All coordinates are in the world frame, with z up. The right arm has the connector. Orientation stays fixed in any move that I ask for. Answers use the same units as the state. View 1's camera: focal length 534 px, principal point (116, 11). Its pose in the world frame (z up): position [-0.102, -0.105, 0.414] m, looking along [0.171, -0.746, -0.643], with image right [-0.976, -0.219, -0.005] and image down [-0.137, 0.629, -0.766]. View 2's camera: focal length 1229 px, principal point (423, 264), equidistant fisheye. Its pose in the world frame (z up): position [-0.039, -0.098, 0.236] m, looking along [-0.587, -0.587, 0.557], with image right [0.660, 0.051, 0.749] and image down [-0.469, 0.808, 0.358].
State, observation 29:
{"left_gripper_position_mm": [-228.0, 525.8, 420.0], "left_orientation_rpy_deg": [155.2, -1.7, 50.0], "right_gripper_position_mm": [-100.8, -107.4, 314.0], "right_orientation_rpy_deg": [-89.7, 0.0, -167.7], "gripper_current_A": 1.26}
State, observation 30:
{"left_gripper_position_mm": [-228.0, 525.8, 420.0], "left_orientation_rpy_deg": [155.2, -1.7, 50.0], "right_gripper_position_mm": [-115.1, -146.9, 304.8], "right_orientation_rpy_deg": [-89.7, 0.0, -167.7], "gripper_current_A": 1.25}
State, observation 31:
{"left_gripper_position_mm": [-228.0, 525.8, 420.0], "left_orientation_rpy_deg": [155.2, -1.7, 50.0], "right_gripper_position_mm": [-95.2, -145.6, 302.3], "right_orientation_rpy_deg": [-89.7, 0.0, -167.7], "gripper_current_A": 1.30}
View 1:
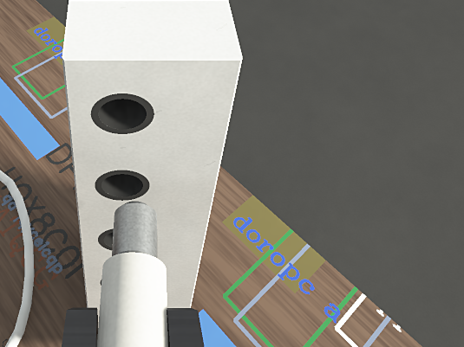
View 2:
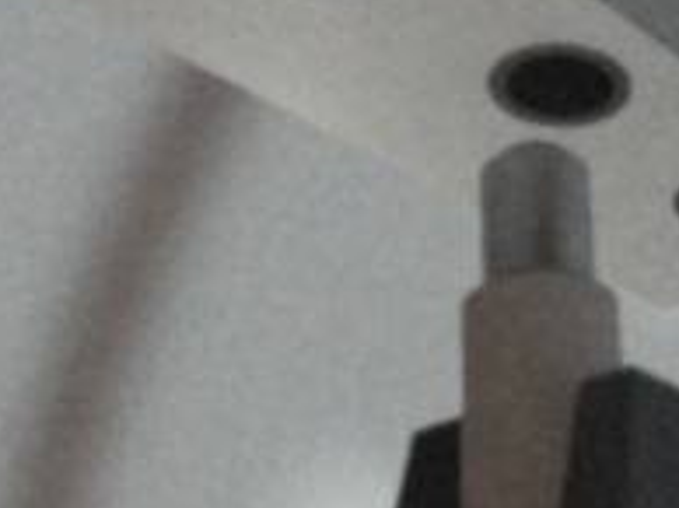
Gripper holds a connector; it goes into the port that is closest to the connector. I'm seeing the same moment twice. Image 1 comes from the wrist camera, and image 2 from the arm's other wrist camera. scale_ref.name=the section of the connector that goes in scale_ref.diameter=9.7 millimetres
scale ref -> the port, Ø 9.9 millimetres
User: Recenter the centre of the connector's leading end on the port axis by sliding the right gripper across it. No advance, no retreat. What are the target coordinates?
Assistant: [-92.2, -144.9, 302.0]

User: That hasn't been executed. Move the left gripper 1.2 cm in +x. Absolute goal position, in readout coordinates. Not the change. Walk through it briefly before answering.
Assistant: Now at [-228.0, 525.8, 420.0]
Move by [12.0, 0.0, 0.0]
x: -228.0 + 12.0 = -216.0
y: 525.8 + 0.0 = 525.8
z: 420.0 + 0.0 = 420.0
So: [-216.0, 525.8, 420.0]
